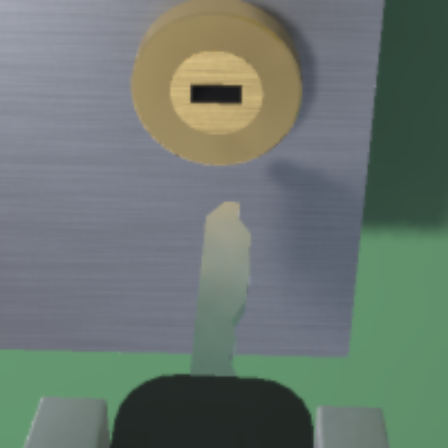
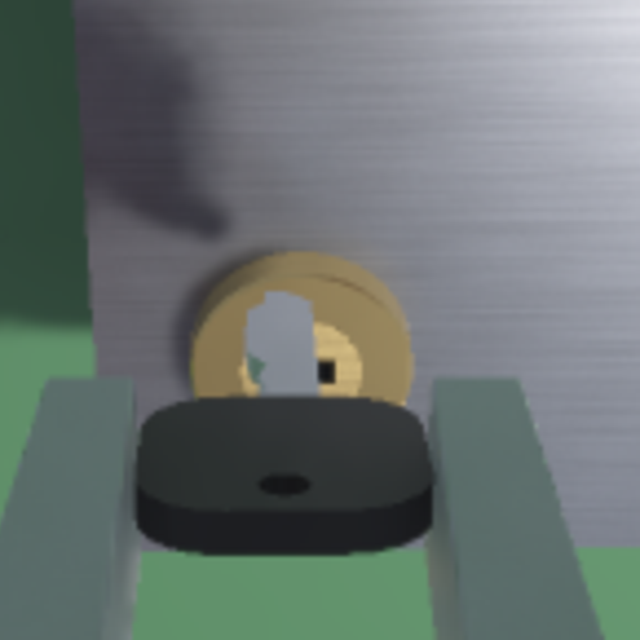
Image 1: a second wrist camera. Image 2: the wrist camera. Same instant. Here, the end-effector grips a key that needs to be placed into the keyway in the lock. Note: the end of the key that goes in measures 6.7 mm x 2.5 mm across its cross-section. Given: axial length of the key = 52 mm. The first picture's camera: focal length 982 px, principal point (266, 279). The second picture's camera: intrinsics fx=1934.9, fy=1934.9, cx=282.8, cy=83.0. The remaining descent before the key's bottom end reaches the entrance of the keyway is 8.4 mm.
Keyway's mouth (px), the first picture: (216, 93)
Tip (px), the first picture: (232, 208)
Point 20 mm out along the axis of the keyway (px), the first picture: (208, 172)
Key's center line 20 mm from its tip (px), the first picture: (222, 323)
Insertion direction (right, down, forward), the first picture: [0.01, -0.62, 0.78]
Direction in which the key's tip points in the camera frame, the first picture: [0.03, -0.76, 0.65]
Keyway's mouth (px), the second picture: (301, 372)
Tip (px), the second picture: (276, 304)
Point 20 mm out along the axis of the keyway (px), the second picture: (303, 484)
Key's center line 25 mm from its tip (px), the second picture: (280, 397)
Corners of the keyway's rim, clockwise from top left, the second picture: (267, 361), (335, 360), (335, 384), (268, 384)
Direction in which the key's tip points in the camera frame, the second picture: [-0.02, -0.21, 0.98]
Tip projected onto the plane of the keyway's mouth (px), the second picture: (276, 262)
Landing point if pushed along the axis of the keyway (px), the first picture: (234, 175)

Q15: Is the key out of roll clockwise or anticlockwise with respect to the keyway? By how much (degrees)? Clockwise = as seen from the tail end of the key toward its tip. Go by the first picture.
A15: Clockwise, 0.8°

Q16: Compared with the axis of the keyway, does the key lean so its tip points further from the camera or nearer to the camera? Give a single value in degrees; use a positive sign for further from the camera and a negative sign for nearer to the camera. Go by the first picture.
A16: -11.4

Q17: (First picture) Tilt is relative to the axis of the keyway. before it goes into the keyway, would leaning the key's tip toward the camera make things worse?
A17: yes

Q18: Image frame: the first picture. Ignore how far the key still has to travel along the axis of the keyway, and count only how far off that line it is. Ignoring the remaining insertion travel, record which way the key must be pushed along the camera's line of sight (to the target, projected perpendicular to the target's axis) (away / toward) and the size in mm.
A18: Toward, 12.8 mm

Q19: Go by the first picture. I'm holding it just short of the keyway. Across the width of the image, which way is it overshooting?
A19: To the right.

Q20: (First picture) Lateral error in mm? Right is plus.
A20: 3.4 mm

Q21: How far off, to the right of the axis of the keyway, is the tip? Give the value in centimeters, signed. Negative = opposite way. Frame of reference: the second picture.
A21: -0.25
